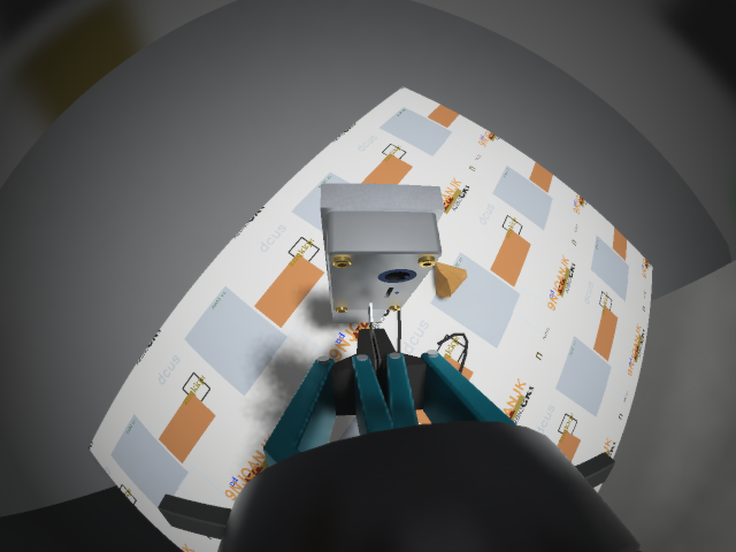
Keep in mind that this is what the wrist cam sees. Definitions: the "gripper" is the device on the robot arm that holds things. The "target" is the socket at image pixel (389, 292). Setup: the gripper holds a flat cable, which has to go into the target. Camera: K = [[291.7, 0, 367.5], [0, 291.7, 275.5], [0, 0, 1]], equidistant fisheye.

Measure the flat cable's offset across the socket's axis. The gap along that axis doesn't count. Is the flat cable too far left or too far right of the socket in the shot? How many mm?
Left, 10.3 mm
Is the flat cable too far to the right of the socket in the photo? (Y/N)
N
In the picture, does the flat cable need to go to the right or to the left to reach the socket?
It needs to go to the right.
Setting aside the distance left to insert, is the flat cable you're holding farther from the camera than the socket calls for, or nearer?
Farther
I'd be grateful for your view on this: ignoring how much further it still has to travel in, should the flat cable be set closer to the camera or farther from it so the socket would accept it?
closer
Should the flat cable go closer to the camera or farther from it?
Closer
